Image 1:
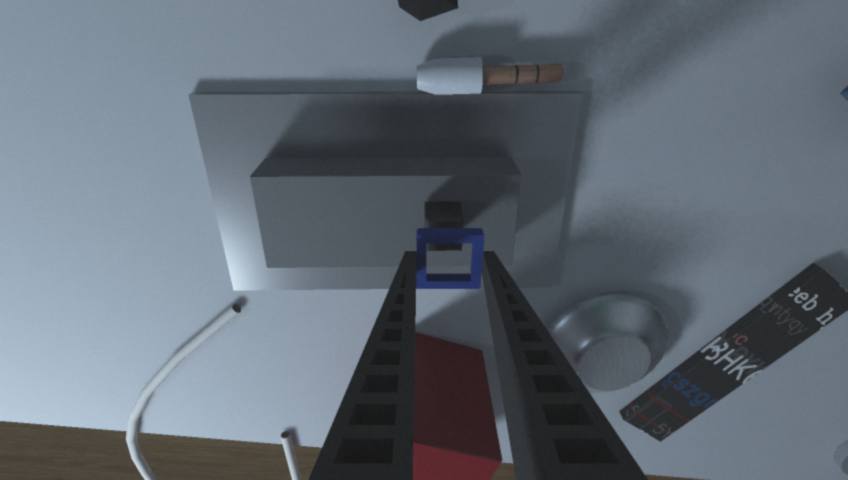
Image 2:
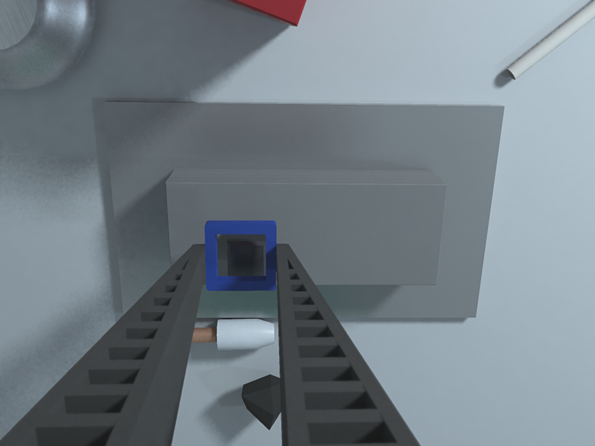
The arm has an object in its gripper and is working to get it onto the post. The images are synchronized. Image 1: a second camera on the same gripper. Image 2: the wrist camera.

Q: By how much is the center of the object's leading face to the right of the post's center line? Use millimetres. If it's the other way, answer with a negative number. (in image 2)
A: -2.1
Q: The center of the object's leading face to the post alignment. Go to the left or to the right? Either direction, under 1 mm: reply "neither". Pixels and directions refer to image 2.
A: right
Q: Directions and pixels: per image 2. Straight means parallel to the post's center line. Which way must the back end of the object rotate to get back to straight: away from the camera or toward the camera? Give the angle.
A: Away from the camera, 4°
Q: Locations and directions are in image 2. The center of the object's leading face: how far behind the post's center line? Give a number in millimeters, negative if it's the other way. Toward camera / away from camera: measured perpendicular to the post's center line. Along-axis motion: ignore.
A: -4.7
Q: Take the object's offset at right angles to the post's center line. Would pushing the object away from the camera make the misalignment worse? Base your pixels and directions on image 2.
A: No
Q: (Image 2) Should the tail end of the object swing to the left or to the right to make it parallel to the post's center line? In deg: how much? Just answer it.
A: 0 deg
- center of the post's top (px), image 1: [444, 235]
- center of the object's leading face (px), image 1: [448, 255]
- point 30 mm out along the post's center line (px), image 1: [449, 283]
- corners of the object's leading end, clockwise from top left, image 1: [416, 227], [483, 227], [479, 281], [416, 281]
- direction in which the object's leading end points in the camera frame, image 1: [0.00, -0.54, 0.84]
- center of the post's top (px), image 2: [247, 261]
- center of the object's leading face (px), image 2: [241, 253]
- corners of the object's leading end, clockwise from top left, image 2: [205, 220], [276, 220], [276, 285], [207, 285]
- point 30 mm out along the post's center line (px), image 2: [242, 301]
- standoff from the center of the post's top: 5.3 mm
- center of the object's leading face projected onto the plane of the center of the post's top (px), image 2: [242, 247]
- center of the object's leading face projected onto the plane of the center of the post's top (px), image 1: [447, 247]
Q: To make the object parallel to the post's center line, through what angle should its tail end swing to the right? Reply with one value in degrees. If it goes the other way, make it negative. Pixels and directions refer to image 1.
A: 1
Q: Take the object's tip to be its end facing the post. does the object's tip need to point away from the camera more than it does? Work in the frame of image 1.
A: yes
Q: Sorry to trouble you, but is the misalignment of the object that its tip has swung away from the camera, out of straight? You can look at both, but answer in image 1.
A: No
